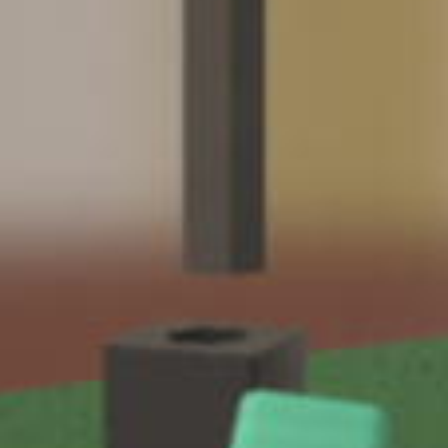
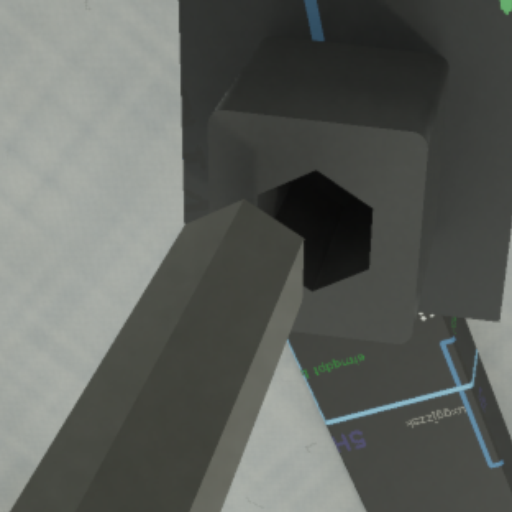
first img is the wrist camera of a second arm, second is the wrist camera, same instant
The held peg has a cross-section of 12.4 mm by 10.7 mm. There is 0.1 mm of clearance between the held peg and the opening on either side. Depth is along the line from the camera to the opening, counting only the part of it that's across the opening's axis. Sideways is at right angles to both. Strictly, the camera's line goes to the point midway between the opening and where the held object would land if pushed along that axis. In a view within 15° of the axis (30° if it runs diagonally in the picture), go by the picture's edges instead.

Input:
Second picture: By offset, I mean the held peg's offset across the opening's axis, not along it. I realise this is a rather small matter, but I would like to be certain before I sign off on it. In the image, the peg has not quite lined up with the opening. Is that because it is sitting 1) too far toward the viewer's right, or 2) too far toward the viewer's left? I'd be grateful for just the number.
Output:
2
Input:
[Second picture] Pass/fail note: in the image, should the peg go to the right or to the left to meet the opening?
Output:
To the right
